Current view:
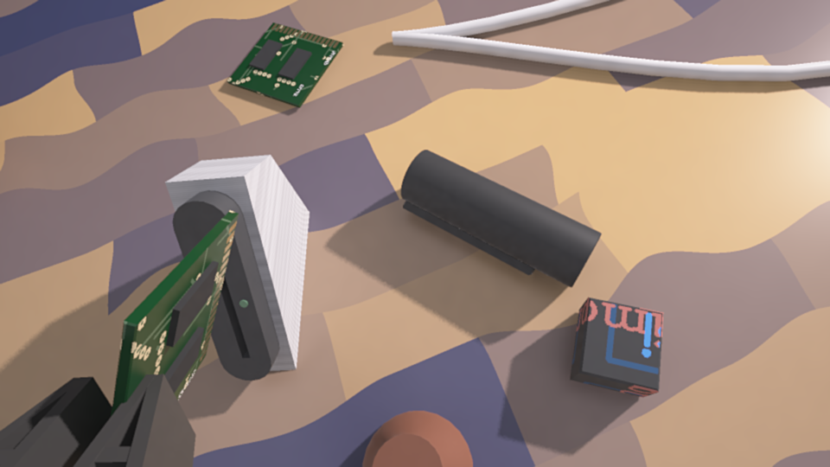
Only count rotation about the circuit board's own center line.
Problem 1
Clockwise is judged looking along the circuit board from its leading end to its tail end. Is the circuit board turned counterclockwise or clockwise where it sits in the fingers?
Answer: Counterclockwise
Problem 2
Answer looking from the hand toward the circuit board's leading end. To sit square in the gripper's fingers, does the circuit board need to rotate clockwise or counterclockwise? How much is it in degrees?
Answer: 26 degrees counterclockwise
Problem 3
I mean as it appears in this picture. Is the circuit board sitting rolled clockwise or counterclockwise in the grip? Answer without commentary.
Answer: Clockwise
